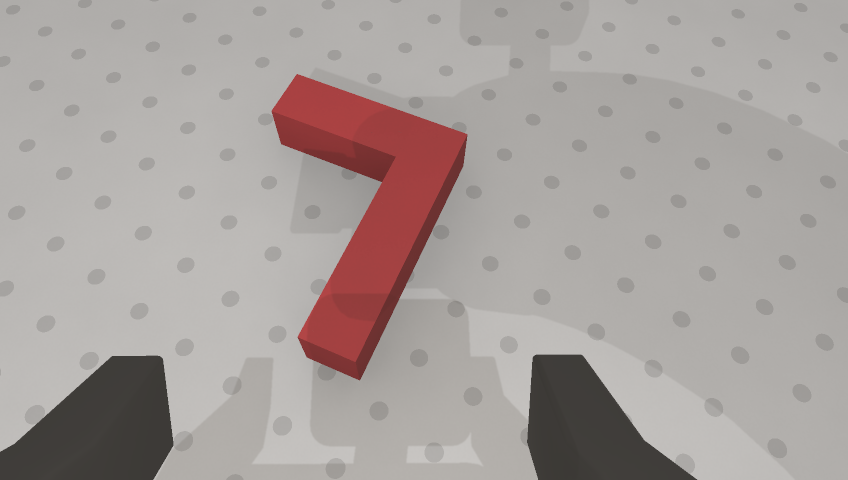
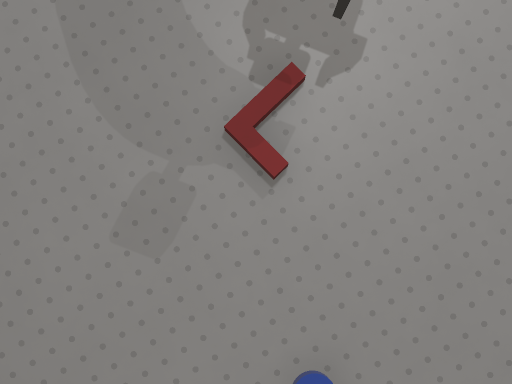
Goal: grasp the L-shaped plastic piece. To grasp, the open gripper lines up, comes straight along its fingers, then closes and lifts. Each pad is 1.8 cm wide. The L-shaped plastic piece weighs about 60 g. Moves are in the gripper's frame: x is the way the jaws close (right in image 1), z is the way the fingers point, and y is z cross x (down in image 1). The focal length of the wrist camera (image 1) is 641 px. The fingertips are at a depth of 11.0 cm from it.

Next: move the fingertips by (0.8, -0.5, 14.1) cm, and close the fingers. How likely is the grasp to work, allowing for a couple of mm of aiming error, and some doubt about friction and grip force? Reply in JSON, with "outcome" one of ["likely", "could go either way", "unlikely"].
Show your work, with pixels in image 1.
Open fingertips: (322, 191) and (485, 191)
Their height above the table: 1.1 cm
Way in: clear.
The fingers overlap it by 2.3 cm from their tips.
Width at the pads: 3.4 cm
Once gripped, the pads press on it head-on.
Weight: about 60 g
Center of mass: (374, 199)
The pads can hold that.
Answer: {"outcome": "likely"}
